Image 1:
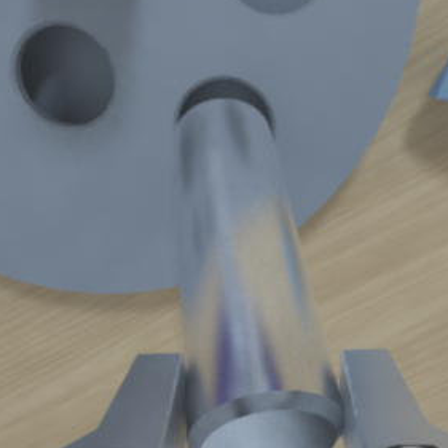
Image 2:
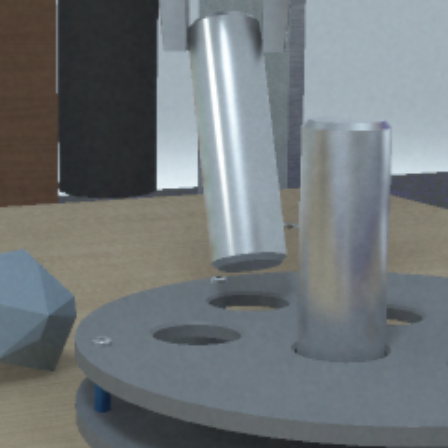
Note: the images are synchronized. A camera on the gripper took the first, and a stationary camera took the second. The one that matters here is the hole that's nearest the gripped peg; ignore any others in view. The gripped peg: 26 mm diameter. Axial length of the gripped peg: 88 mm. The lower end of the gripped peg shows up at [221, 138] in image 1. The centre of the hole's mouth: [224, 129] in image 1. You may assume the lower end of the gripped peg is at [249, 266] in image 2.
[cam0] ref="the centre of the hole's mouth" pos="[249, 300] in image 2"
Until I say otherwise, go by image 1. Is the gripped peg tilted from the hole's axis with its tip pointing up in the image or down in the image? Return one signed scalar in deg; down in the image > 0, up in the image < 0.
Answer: -21
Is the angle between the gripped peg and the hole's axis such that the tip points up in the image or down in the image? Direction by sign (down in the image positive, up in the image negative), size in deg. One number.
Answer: -21
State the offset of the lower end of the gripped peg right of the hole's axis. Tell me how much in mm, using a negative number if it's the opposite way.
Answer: 0.0
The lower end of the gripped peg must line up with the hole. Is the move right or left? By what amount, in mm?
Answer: 0.0 mm
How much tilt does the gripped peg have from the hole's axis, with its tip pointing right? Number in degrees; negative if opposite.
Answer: -8
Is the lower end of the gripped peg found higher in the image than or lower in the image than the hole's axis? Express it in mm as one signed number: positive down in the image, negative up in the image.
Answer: 0.0
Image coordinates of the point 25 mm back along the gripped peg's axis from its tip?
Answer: [230, 197]
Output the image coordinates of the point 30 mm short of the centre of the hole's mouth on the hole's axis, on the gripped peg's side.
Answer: [216, 154]
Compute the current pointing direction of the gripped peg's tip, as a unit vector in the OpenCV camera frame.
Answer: [-0.14, -0.69, 0.71]
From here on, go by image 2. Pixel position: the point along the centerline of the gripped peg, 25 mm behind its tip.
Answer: [241, 194]
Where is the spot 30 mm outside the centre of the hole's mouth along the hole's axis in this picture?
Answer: [250, 213]
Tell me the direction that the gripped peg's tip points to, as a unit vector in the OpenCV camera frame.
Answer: [0.10, 0.97, -0.22]
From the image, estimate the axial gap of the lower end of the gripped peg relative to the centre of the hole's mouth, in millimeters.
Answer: 12.1
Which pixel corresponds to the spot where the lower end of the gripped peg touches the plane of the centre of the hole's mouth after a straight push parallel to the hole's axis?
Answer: [249, 300]
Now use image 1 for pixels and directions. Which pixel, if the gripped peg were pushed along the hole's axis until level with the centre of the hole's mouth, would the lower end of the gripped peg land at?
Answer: [224, 129]
